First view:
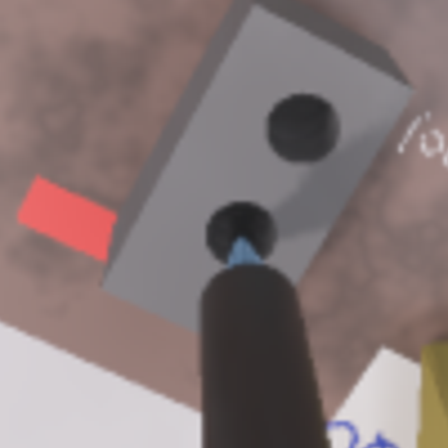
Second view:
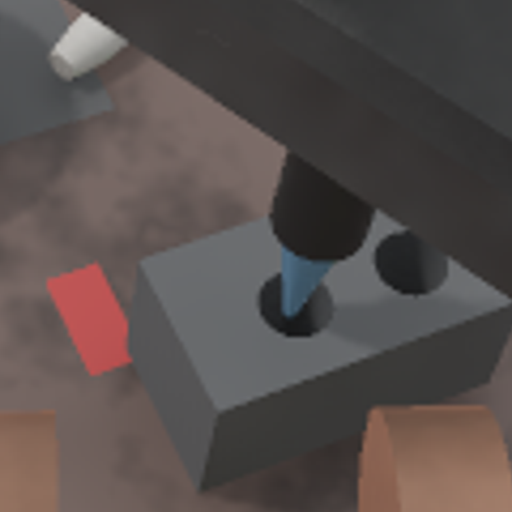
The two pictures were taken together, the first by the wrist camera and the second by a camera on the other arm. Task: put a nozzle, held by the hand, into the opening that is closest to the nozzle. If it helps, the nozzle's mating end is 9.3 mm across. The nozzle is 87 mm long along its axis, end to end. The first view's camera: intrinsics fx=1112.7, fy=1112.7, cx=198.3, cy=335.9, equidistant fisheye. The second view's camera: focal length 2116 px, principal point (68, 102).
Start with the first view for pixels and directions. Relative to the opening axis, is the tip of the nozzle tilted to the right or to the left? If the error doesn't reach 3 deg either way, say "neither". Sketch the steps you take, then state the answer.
Tip at (241, 245)
50 mm back along its center line: (263, 422)
If it were straight, that would be at (257, 437)
The difference has a component of 6.7 px to the right
At about 9.68 px/mm, that's 6.7 / 9.68 = 0.7 mm
Its rear end leans asin(0.7 / 50) = 1° that way, so its tip points to the left
Answer: neither
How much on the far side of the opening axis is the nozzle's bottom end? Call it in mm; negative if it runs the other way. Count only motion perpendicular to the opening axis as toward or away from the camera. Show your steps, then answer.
The first view: tip at (241, 245), opening at (241, 235)
The second view: tip at (289, 311), opening at (296, 304)
Let g be the gap along the axis, d the offset away from the first view's camera, and s the offset to the right in the first view
s ≈ -0.1 mm
In the first view it looks 1.5 mm out along the axis: 0.39 g + 0.92 d = 1.5
In the second view it looks -1.1 mm out along the axis: 0.53 g - 0.81 d - 0.24 s = -1.1
Solving: g = 0.2 mm, d = 1.5 mm
Answer: 1.5
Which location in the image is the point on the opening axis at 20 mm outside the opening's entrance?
(246, 296)
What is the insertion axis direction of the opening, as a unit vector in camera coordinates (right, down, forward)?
[0.00, -0.47, 0.88]
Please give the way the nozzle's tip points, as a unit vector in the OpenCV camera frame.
[-0.01, -0.44, 0.90]
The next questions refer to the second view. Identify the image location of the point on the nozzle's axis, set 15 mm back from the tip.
(309, 250)
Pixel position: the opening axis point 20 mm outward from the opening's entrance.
(318, 225)
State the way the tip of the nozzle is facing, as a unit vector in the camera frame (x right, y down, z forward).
[-0.09, 0.60, 0.79]
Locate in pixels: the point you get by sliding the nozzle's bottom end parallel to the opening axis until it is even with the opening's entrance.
(289, 312)
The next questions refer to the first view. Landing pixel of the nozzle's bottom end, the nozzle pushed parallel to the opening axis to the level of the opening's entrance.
(241, 244)
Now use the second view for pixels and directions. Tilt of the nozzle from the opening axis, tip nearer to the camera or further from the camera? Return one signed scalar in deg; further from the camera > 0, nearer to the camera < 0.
-2
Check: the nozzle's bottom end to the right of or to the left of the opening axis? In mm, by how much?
0.5 mm left
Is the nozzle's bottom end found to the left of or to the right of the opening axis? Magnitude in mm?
0.5 mm left
